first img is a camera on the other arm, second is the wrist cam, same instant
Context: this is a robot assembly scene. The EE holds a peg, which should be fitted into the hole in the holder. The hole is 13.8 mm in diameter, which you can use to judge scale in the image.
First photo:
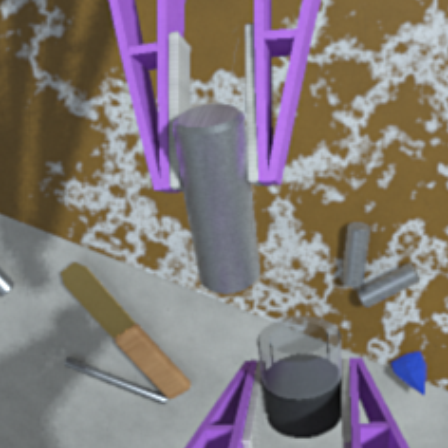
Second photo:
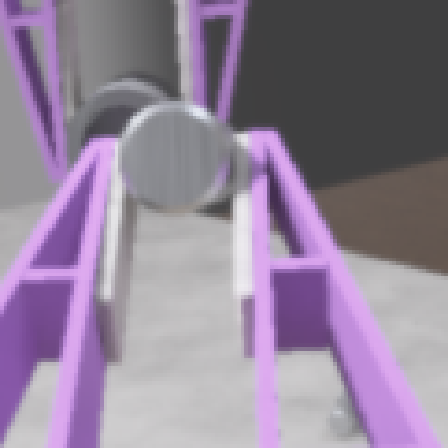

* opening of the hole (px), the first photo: (298, 337)
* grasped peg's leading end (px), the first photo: (230, 277)
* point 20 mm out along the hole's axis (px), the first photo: (293, 260)
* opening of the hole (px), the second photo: (122, 146)
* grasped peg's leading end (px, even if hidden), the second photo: (200, 160)
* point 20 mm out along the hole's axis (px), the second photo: (105, 169)
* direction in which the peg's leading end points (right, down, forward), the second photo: [0.03, 0.05, 1.00]
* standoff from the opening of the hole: 16 mm
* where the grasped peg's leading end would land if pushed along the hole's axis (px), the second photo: (206, 142)
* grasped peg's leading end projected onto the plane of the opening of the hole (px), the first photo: (238, 339)
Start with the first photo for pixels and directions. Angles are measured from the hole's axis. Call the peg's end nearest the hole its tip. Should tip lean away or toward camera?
toward
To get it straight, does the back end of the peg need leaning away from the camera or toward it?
Away from the camera
